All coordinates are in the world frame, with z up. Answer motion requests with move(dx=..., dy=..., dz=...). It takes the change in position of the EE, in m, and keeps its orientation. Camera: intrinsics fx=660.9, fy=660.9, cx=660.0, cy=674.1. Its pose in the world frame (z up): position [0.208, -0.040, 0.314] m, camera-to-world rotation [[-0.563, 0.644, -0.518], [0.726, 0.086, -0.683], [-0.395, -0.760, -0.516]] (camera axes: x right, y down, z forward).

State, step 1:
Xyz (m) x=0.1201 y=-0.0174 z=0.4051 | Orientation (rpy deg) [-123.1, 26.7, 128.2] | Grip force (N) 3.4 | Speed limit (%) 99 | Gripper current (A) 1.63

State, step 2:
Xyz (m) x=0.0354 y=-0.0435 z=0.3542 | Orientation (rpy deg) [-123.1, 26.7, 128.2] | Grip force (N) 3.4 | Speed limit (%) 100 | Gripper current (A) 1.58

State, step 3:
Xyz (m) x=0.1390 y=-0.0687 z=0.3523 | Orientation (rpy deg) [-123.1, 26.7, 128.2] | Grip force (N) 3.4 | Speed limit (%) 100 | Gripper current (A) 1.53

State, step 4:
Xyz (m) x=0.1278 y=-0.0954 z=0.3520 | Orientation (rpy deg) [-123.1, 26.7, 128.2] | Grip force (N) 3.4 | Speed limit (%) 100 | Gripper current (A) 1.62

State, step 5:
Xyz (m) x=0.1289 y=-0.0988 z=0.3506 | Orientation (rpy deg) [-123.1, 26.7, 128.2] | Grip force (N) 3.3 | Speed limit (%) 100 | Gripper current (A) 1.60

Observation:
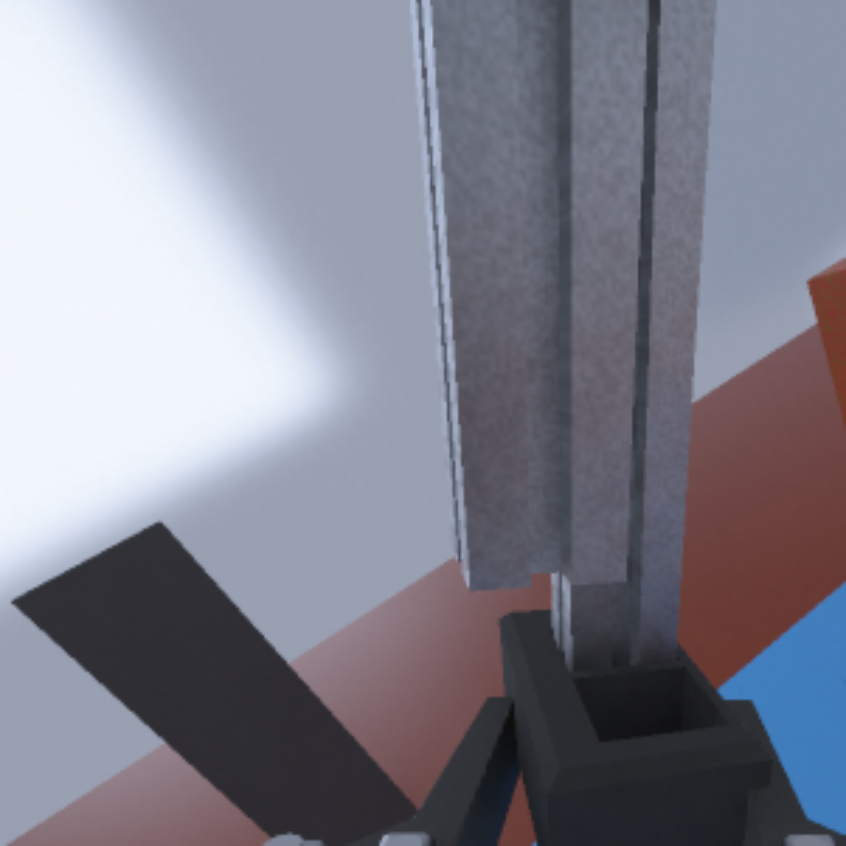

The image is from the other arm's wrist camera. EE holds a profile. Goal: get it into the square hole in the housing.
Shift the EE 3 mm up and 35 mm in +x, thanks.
move(dx=0.0350, dy=0.0000, dz=0.0030)
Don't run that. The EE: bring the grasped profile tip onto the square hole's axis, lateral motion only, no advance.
move(dx=-0.0150, dy=0.0065, dz=-0.0080)
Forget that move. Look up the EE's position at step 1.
x=0.1201 y=-0.0174 z=0.4051
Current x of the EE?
0.1289 m
